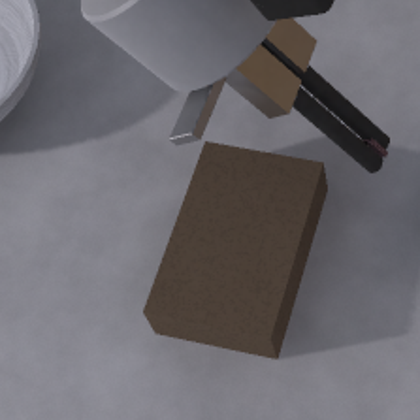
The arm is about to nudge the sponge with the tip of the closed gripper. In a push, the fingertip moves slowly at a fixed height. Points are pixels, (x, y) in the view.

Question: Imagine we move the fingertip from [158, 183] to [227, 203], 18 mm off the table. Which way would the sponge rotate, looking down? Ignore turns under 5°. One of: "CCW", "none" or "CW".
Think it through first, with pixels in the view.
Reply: In the view, it goes mostly right.
The center of mass is at [240, 247].
The push's line passes above the center of mass.
Pushing right, above the center of mass, turns it clockwise.
Answer: CW
